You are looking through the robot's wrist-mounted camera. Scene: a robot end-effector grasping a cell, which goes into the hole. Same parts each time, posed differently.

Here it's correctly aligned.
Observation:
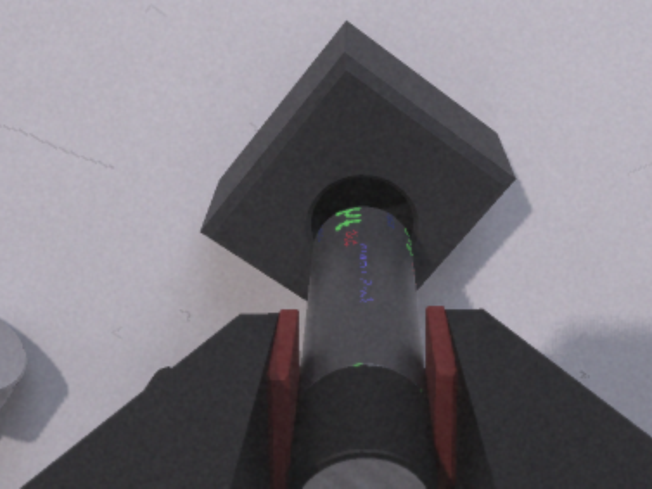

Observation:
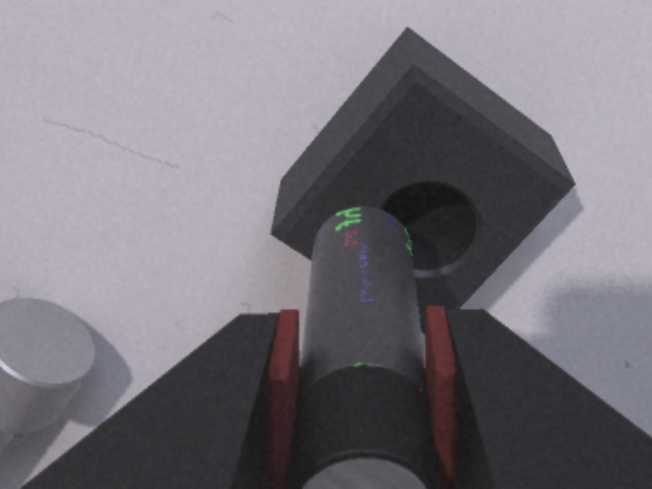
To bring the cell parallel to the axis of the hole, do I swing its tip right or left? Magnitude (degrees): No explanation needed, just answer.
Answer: 0°
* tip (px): [362, 249]
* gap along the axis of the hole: 10.6 mm

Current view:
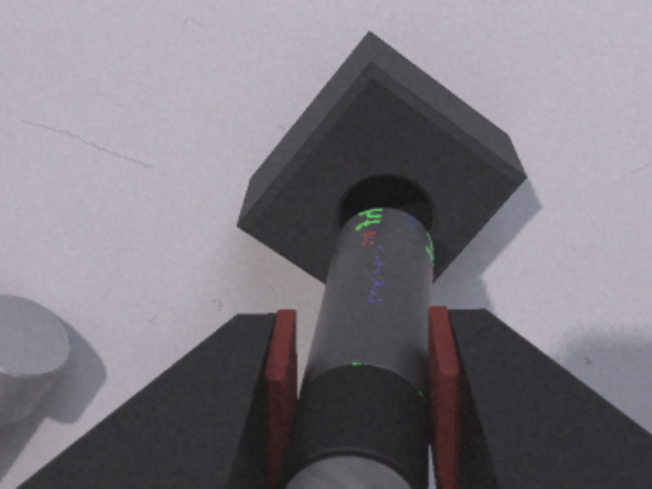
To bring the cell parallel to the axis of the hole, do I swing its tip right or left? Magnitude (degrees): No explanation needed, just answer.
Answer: left, 5°
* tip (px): [384, 251]
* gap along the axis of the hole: 17.9 mm

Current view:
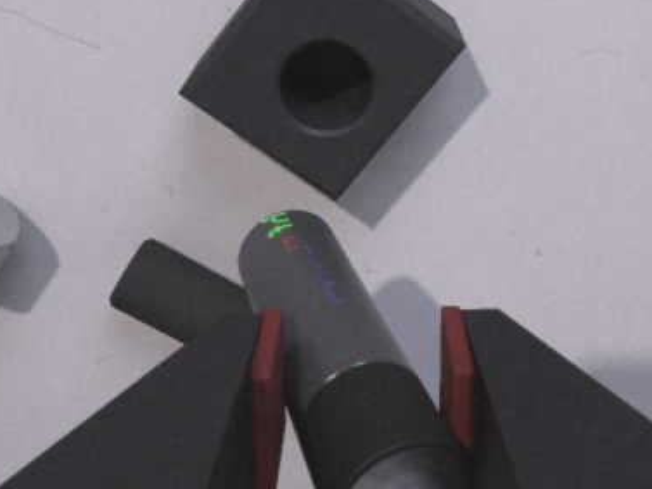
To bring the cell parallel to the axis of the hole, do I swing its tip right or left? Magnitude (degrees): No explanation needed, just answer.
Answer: right, 17°
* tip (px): [287, 254]
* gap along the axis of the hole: 27.6 mm
